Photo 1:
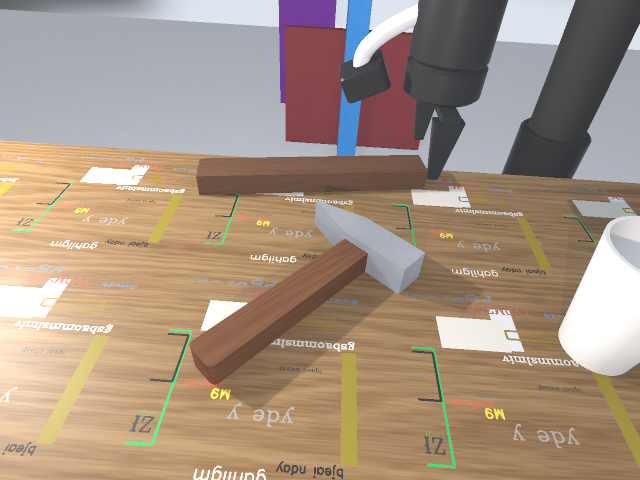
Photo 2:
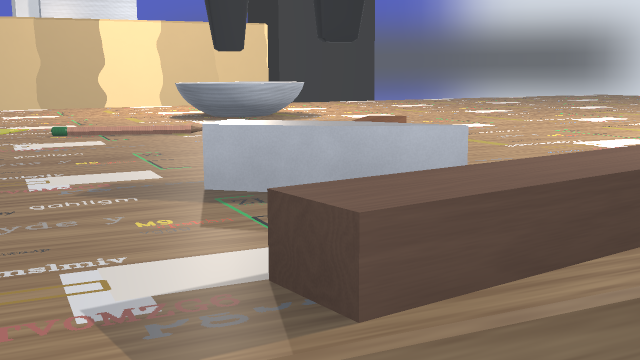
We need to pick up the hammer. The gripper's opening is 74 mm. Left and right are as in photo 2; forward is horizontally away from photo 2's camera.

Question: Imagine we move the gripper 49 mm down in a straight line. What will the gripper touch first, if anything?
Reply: The bar
